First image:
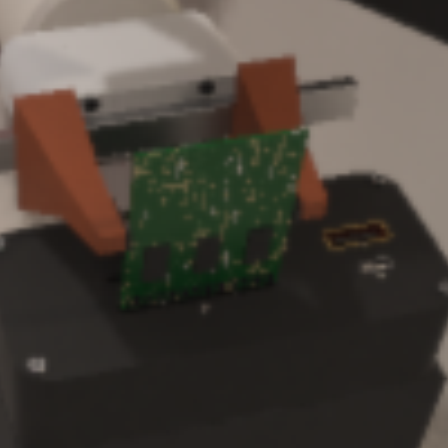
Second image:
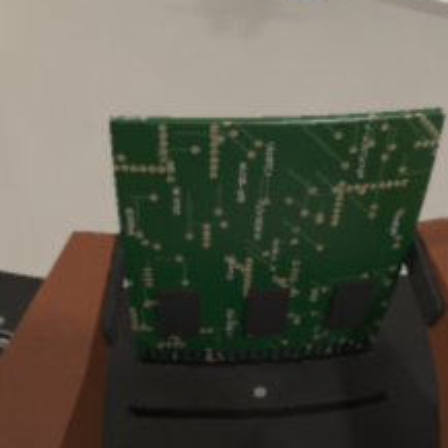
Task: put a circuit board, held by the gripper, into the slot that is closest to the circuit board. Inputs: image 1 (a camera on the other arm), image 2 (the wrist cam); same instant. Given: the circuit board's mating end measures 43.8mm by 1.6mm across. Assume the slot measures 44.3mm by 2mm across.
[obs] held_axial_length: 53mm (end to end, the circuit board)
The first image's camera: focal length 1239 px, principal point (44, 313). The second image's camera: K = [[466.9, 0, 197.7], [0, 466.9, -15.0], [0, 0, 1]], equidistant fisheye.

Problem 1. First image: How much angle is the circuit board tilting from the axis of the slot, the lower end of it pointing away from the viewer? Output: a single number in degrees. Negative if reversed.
0
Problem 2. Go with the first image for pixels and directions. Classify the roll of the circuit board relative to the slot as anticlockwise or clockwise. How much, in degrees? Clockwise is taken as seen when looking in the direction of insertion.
0°
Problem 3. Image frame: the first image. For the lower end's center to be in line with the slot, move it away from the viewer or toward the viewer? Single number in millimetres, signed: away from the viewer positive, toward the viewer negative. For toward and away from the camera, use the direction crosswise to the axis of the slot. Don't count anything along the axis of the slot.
0
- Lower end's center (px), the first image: (199, 293)
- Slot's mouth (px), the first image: (198, 296)
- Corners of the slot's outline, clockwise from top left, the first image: (119, 308), (274, 280), (277, 285), (121, 313)
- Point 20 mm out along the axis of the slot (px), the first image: (206, 244)
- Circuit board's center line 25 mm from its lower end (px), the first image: (209, 226)
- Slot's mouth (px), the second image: (256, 359)
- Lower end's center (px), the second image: (257, 356)
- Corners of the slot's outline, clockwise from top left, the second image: (138, 354), (368, 344), (371, 351), (137, 362)
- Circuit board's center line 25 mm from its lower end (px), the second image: (270, 272)
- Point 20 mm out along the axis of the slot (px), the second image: (267, 297)
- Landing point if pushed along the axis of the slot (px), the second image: (256, 359)
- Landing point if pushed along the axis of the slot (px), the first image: (198, 296)
